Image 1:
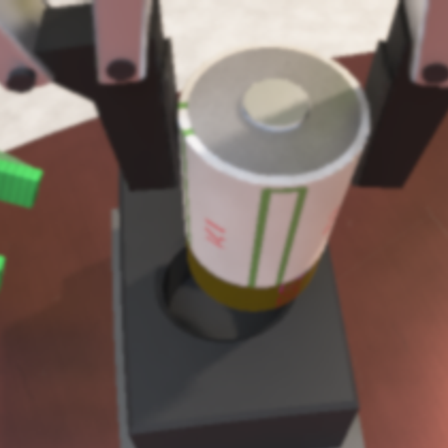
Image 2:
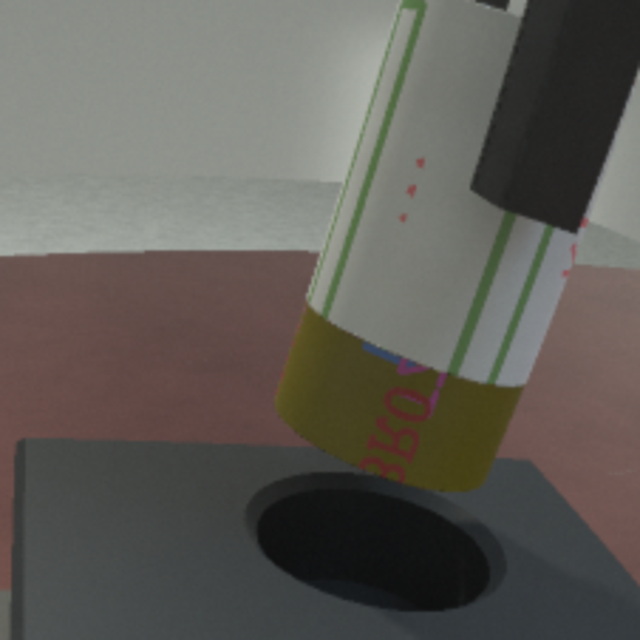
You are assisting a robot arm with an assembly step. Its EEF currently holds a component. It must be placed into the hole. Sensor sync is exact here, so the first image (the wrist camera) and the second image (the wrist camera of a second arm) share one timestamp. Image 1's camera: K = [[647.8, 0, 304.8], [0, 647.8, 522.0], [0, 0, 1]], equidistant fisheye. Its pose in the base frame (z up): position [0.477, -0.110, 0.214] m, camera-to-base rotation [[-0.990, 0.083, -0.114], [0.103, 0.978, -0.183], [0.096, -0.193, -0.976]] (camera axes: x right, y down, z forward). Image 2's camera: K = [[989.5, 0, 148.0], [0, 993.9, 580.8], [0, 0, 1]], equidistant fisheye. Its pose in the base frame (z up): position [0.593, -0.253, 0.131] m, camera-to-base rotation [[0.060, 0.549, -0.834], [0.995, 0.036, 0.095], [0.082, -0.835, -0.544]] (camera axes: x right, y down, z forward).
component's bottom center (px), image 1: (252, 252)
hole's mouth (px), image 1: (226, 279)
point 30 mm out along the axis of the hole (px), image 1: (225, 211)
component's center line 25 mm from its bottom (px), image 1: (259, 205)
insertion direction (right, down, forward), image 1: [-0.10, 0.19, 0.98]
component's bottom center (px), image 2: (380, 437)
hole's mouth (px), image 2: (377, 534)
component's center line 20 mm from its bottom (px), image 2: (427, 310)
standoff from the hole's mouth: 12 mm
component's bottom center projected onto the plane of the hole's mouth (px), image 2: (365, 510)
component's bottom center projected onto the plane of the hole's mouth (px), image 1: (251, 277)

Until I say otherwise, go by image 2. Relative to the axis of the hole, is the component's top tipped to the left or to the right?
right

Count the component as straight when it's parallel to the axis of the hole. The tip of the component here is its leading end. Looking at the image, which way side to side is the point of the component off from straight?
Left

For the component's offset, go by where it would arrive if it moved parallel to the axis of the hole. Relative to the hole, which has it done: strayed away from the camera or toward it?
away

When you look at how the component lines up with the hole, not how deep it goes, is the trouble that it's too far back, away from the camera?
Yes

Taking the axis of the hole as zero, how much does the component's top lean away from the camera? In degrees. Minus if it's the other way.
5

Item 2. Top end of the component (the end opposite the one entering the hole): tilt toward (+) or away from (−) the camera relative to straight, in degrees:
-5°

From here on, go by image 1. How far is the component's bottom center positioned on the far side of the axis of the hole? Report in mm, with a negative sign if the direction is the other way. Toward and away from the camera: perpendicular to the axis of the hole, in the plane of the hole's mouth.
1

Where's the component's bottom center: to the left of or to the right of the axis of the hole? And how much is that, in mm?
7 mm right

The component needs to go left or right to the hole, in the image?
Left
